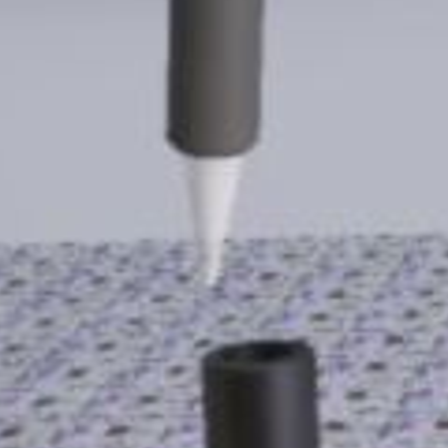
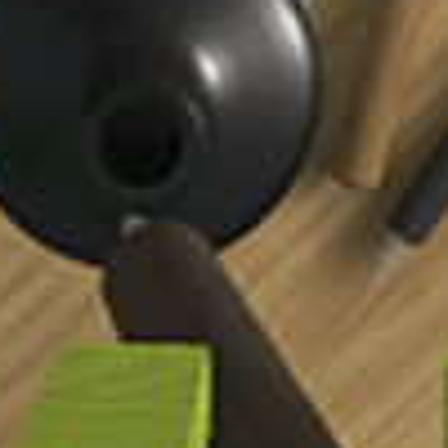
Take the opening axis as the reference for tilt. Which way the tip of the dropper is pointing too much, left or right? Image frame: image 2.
It points too much to the left.
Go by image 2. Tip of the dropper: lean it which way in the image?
Right
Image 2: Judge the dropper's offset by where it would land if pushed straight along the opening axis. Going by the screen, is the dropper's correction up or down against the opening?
The correction is up on the screen.
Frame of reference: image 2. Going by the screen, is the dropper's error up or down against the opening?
The error is down on the screen.
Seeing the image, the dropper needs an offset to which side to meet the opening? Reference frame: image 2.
The right
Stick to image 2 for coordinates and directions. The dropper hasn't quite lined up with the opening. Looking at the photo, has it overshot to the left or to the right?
It has overshot to the left.
